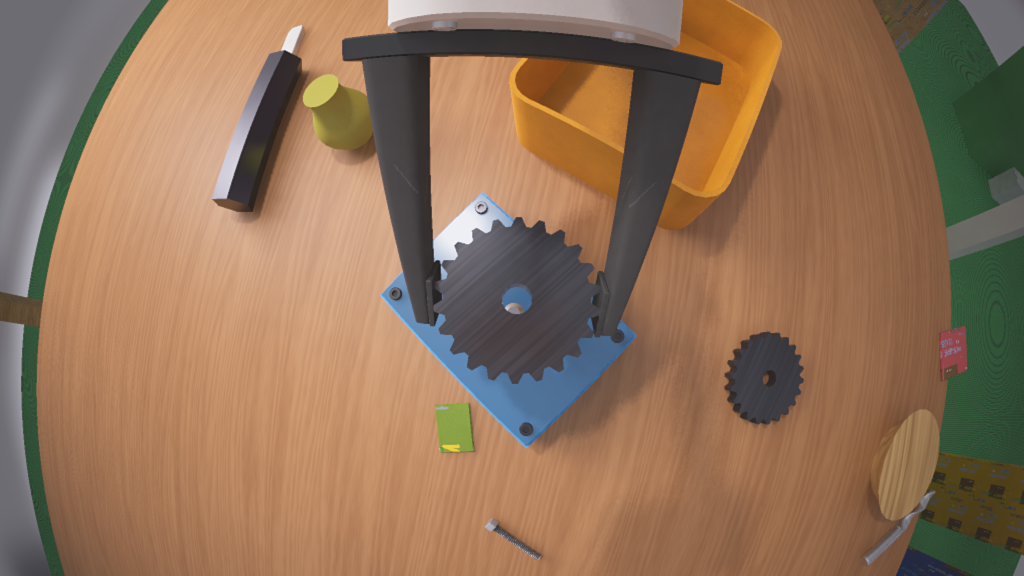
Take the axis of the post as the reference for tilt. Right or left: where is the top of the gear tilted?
right
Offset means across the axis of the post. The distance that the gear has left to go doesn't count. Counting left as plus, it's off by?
-2.9 mm
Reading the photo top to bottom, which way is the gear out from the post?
Toward the top
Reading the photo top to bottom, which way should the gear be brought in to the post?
Toward the bottom
